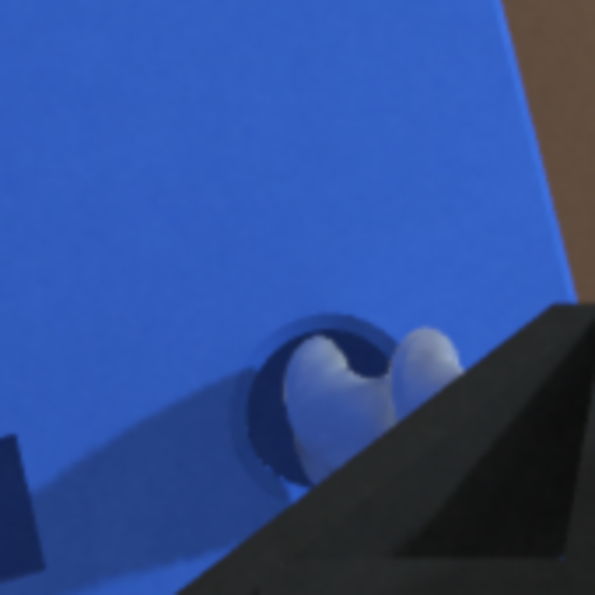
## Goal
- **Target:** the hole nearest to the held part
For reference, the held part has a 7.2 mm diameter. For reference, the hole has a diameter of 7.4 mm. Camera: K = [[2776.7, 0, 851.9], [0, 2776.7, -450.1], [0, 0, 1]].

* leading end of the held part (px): x=324, y=414
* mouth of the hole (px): x=325, y=410
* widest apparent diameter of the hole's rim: 165 px
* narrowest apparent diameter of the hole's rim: 154 px
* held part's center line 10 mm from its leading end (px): x=379, y=416
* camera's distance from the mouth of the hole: 14.1 cm
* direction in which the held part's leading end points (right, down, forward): [-0.41, 0.27, 0.87]
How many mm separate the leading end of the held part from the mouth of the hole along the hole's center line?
Unclear from nearly end-on: probably 0 to 5 mm. A look from the side would help.
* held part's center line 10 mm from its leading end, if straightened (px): x=330, y=433
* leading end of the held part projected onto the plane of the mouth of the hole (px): x=323, y=411
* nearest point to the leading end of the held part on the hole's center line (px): x=326, y=414
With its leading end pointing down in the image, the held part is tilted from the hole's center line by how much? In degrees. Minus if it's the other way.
+4
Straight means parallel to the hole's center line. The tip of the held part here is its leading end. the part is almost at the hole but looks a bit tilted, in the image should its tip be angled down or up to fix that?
its tip should be angled up.
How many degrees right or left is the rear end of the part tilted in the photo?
12° right.
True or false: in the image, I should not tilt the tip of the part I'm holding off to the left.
True
